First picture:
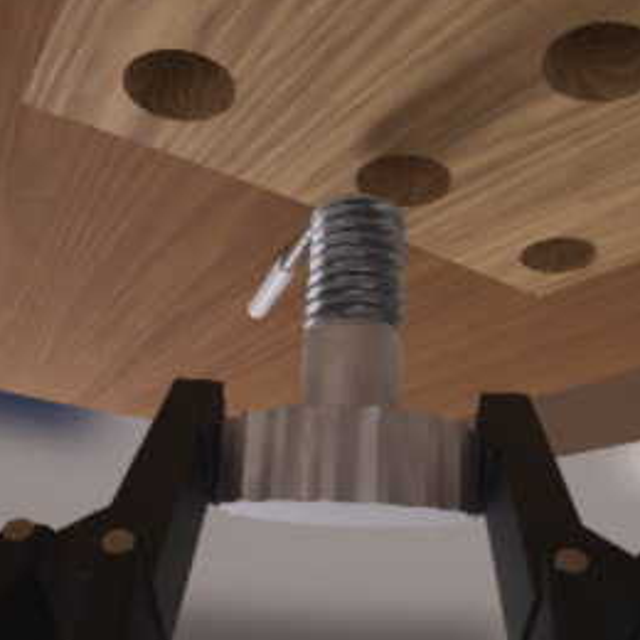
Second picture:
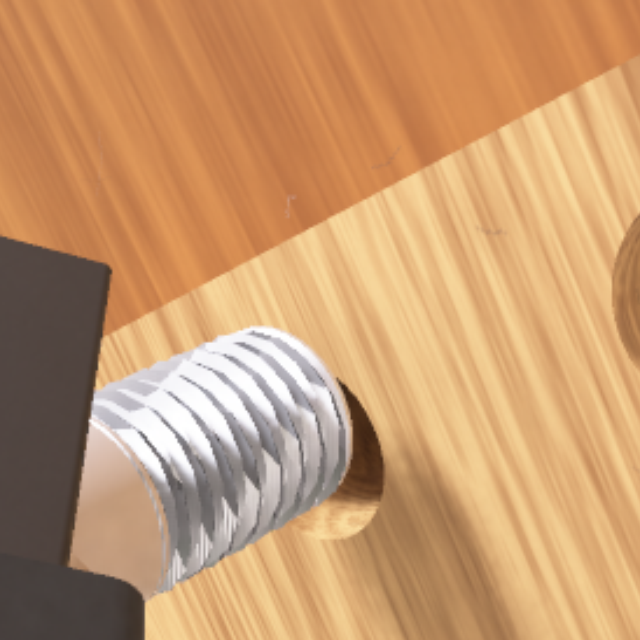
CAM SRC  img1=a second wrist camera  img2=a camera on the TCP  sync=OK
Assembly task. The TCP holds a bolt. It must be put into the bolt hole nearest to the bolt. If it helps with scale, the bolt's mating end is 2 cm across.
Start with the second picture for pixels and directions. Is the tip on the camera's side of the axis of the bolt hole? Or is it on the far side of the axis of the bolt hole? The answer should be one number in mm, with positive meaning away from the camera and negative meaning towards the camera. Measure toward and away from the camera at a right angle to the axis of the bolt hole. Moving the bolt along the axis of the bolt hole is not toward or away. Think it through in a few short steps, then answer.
The second picture: tip at [282, 415], bolt hole at [307, 451]
The first picture: tip at [359, 215], bolt hole at [404, 182]
Let g be the gap along the axis, d the offset away from the second picture's camera, and s the offset downward in the second picture
s ≈ -4.6 mm
In the second picture it looks 0.6 mm out along the axis: 0.71 g + 0.7 d + 0.01 s = 0.6
In the first picture it looks -9.2 mm across the axis (right is positive): 0.83 d + 0.56 s = -9.2
Solving: g = 8.8 mm, d = -8.0 mm
Answer: -8.0
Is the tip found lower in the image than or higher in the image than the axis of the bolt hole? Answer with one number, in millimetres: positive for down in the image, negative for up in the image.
-4.6
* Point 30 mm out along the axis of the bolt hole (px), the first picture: [402, 311]
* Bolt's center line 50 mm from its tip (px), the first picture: [348, 453]
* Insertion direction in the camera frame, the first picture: [0.04, -0.94, 0.33]
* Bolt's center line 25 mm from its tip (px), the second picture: [107, 503]
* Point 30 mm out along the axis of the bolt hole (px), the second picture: [114, 554]
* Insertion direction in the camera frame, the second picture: [0.64, -0.39, 0.67]
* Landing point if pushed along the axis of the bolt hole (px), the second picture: [334, 389]
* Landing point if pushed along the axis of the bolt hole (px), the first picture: [361, 180]
